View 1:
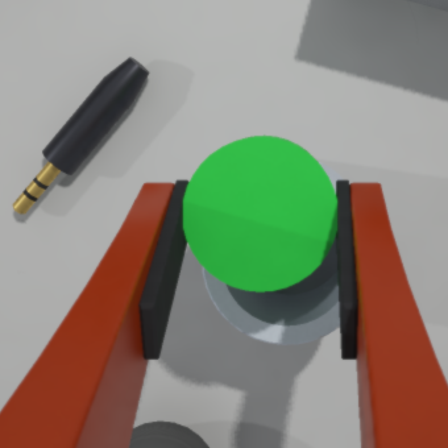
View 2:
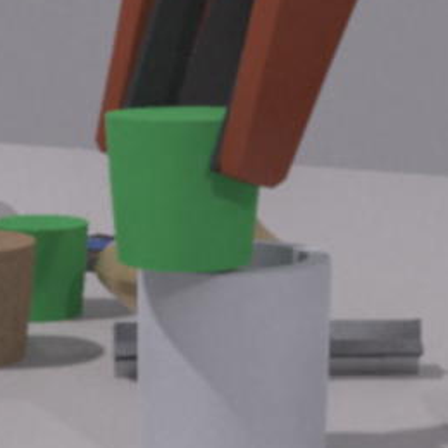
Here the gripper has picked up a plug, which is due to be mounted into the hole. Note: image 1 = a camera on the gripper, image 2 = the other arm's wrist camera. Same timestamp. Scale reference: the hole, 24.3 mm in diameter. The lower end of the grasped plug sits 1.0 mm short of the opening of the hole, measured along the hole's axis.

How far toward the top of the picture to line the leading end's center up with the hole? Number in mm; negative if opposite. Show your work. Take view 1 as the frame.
Leading end at (266, 193), hole at (286, 261)
Gap along the axis ≈ 1.0 mm
Pushed straight in, it lands at (267, 192)
Its miss has a component of 69.0 px toward the top of the picture
Scale that way ≈ 5.33 px/mm
Offset = 69.0 / 5.33 = 12.9 mm
=> -12.9
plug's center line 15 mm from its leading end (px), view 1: (262, 206)
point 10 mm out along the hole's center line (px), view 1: (285, 274)
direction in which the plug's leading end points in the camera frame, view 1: [-0.01, -0.07, 1.00]
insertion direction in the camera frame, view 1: [0.00, -0.07, 1.00]
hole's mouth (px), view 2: (234, 254)
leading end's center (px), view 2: (184, 259)
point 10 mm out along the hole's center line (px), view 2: (235, 194)
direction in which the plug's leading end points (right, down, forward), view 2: [0.01, 0.97, 0.23]
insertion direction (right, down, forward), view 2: [0.01, 0.97, 0.23]
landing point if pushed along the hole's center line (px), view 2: (184, 266)
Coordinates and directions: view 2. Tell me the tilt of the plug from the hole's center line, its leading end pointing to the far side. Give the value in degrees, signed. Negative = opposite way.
0
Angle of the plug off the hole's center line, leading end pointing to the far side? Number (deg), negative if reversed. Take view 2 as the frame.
0
